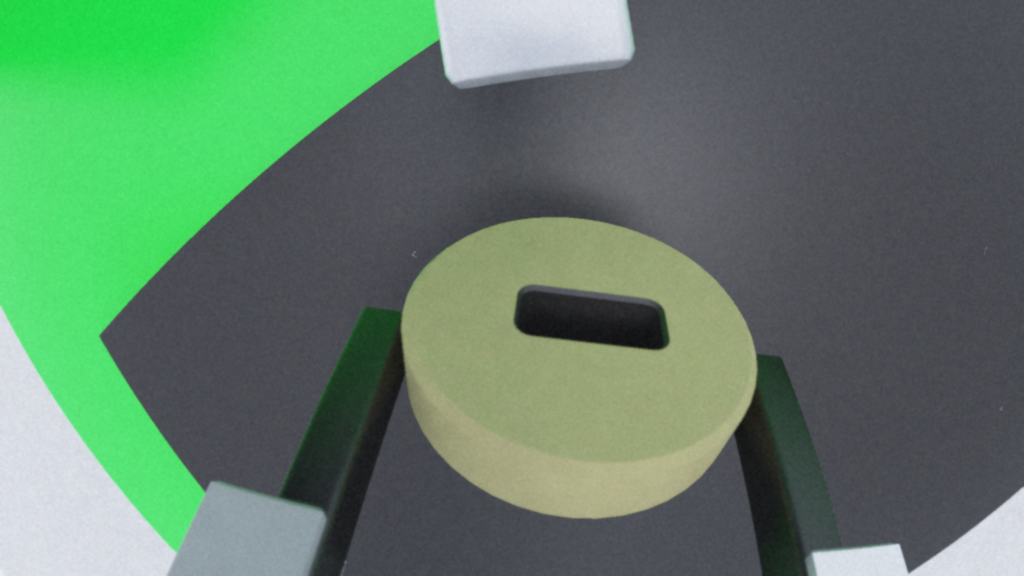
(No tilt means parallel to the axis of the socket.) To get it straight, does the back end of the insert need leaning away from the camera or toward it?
Toward the camera
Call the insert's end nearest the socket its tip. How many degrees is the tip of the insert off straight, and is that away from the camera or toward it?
21.0°, toward the camera
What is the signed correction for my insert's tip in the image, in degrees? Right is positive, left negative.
-16.4°
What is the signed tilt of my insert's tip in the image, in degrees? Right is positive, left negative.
16.4°
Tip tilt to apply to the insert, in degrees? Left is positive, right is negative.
+16.4°
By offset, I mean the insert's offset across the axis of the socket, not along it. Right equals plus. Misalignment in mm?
-16.4 mm
